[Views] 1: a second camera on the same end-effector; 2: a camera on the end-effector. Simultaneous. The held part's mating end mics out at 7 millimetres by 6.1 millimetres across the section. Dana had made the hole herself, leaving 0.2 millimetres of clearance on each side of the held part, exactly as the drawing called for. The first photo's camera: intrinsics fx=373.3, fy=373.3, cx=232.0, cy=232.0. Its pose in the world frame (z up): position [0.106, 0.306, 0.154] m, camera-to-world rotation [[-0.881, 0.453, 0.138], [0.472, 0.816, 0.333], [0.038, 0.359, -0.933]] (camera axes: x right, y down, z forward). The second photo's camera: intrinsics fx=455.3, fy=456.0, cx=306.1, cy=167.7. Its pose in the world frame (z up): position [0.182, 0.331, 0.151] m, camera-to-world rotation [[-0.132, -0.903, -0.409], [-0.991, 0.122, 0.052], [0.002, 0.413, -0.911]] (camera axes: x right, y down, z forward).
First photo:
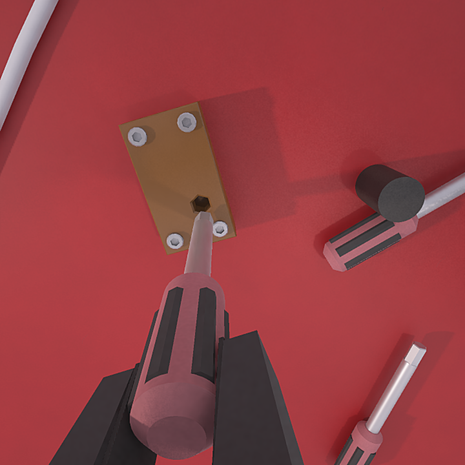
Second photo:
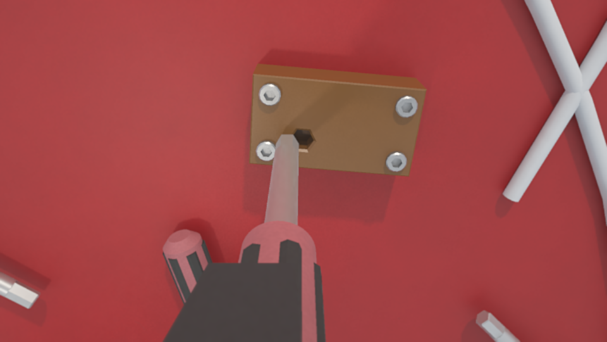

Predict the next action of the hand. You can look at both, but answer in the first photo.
Turn the held part 5° clockwise, as seen from its back end. Move the held part 1.8 mm left and 4.2 mm towards the camera. Then guide it straight in.
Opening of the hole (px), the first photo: [201, 205]
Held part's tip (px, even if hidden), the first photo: [204, 219]
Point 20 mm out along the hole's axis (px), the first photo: [198, 222]
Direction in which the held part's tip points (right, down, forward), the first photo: [-0.03, -0.35, 0.93]
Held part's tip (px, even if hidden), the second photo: [287, 143]
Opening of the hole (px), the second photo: [302, 140]
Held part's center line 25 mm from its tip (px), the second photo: [284, 177]
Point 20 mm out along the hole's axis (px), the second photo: [301, 166]
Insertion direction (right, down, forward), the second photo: [0.00, -0.41, 0.91]
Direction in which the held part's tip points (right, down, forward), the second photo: [-0.01, -0.41, 0.91]
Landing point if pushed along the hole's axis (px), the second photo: [287, 139]
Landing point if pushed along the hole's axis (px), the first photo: [204, 215]

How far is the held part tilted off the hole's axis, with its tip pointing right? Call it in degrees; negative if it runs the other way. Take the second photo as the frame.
0

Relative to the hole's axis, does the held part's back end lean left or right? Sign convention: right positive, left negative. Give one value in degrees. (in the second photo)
0

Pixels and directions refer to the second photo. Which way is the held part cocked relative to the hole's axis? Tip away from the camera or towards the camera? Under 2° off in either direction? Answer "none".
none
